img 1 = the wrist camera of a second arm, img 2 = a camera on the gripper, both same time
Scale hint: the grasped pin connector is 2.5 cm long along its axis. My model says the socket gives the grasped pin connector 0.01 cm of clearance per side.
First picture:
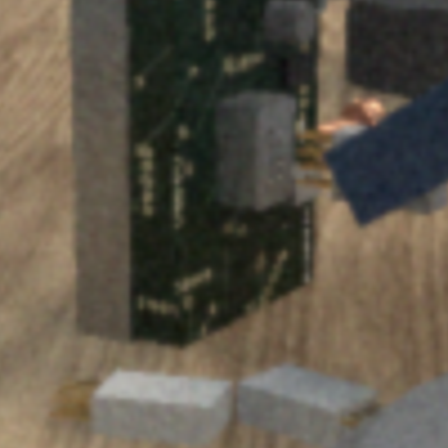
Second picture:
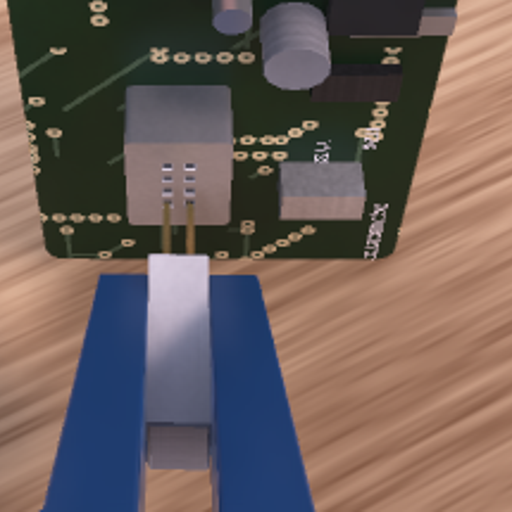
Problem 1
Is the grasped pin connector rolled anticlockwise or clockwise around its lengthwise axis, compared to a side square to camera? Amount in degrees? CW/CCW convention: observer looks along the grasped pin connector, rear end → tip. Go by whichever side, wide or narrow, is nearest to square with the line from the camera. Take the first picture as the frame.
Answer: Unclear from this view: probably between 1.0 degrees anticlockwise and 42.0 degrees anticlockwise. A closer look or another angle would help.
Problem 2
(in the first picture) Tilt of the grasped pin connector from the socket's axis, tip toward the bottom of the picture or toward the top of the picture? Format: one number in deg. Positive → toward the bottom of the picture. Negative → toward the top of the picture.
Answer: -0.1
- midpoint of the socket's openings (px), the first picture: (276, 152)
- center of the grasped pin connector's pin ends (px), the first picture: (302, 156)
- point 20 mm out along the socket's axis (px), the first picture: (386, 168)
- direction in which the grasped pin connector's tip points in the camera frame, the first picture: [-0.85, -0.19, 0.49]
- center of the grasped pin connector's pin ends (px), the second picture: (178, 223)
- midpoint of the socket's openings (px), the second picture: (178, 185)
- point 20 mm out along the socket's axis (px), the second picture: (180, 353)
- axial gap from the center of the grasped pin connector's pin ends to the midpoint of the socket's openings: 5 mm
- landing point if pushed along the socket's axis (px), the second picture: (178, 185)
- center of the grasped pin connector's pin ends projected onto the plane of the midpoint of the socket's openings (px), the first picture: (276, 153)
